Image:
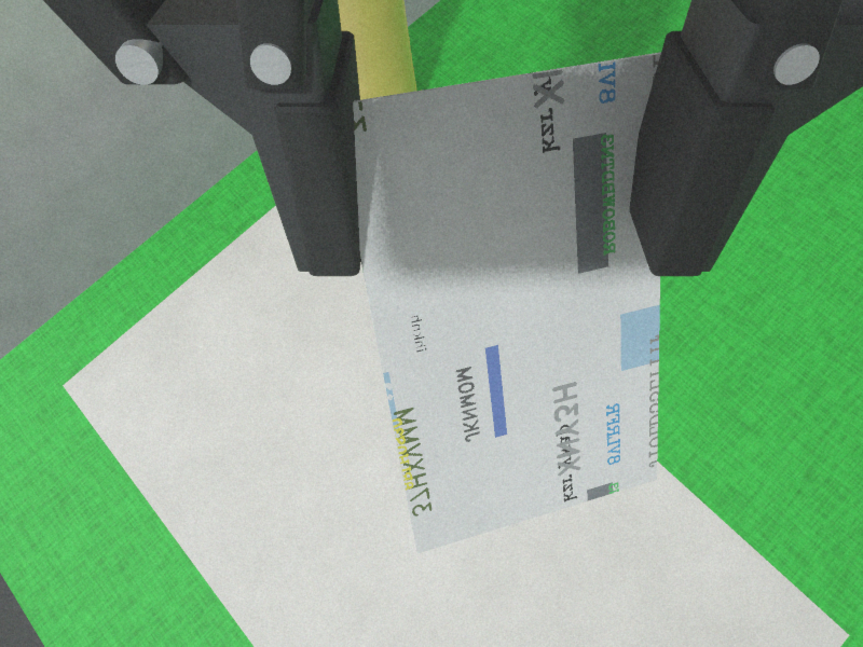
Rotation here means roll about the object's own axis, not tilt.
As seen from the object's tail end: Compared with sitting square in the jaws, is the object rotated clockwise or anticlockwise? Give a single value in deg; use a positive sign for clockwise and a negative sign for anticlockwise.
-15

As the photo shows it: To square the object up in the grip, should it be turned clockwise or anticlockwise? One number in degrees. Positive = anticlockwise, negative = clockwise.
-15
